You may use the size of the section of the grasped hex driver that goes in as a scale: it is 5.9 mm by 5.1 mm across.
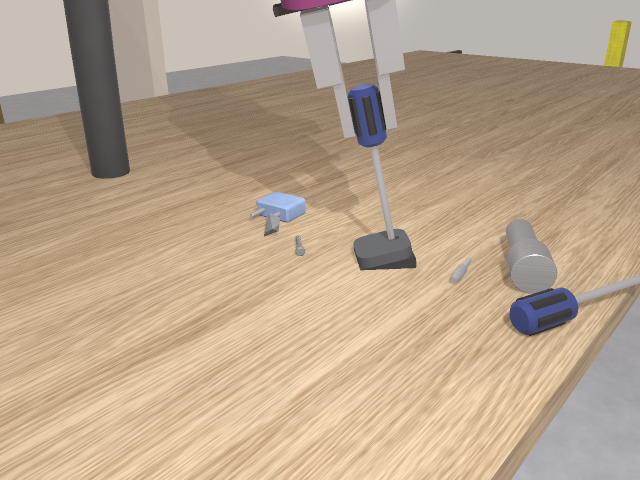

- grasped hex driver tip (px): [391, 238]
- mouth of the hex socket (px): [395, 237]
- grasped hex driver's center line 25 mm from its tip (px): [386, 211]
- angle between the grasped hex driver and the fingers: 12°
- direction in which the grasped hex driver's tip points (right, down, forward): [0.22, 0.88, 0.42]
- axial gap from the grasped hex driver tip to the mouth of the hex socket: 1.0 mm
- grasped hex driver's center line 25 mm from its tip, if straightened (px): [386, 211]
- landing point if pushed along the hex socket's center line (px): [391, 239]
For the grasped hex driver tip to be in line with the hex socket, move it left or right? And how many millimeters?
3.1 mm right
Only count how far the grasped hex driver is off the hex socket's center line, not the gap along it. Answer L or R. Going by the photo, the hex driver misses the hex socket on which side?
L
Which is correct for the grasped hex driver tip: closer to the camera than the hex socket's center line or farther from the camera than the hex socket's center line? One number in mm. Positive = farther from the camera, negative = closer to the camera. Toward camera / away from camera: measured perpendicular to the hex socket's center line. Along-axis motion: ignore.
-1.6
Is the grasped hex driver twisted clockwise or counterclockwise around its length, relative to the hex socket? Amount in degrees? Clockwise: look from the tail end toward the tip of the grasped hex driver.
Hard to tell from this view: somewhere between 14° clockwise and 51° counterclockwise. A closer look or another angle would help.
